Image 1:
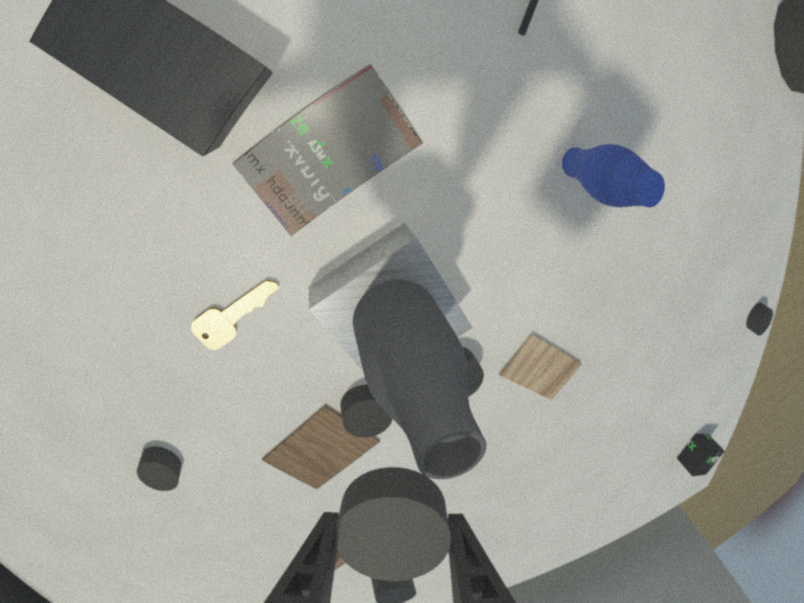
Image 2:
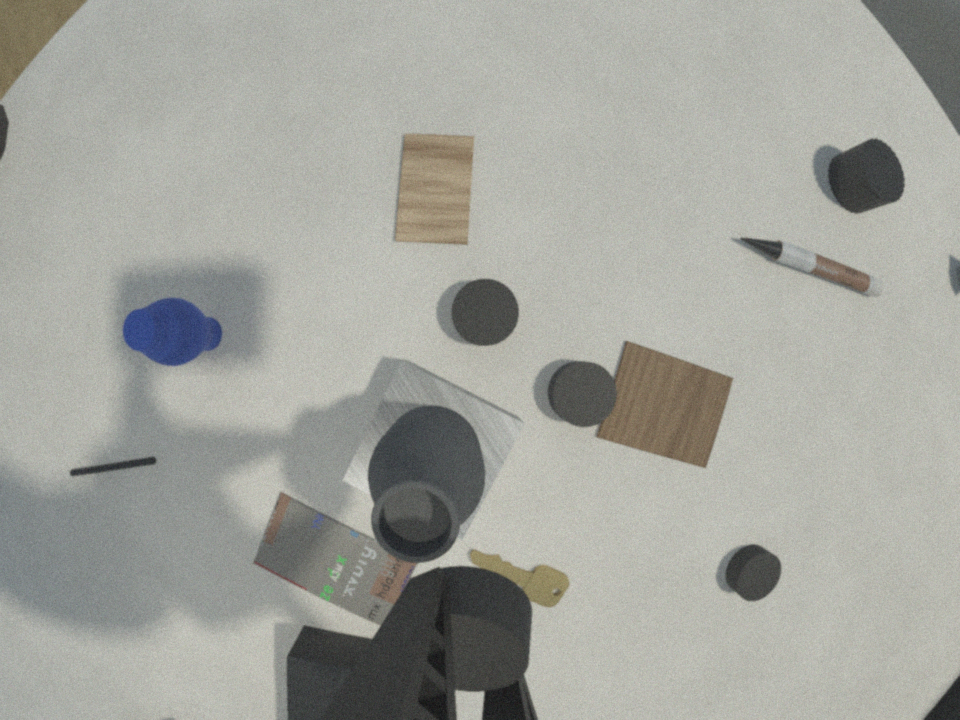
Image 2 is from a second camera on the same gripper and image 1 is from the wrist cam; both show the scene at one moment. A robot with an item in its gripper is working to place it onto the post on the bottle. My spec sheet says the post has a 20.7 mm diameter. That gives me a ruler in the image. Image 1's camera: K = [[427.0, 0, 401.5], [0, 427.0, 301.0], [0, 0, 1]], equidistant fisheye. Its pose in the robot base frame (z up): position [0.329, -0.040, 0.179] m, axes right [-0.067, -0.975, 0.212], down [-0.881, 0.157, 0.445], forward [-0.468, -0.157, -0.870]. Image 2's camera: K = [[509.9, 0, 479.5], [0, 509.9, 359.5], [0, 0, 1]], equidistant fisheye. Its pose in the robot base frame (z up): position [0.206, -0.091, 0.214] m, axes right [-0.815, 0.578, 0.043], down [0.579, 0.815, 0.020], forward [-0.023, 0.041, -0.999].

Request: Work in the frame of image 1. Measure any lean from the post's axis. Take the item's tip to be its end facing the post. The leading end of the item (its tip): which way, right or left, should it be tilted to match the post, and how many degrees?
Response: Left, 7°

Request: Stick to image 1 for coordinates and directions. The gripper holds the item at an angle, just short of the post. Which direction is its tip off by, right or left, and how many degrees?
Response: Right, 7 degrees

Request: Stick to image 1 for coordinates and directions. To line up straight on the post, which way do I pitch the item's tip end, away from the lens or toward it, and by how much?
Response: Toward the lens, 21°

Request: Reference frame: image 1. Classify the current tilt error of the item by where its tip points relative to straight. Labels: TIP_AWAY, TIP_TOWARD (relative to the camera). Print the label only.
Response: TIP_AWAY
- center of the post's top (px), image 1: (452, 456)
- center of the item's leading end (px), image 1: (393, 509)
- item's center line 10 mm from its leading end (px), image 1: (392, 533)
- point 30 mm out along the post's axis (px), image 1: (489, 543)
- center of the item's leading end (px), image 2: (469, 608)
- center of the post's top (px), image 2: (414, 523)
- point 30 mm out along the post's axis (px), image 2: (401, 579)
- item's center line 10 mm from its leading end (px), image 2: (462, 644)
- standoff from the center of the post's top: 12.6 mm
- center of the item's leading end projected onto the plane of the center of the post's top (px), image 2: (468, 583)
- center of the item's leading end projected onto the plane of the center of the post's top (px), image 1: (384, 473)
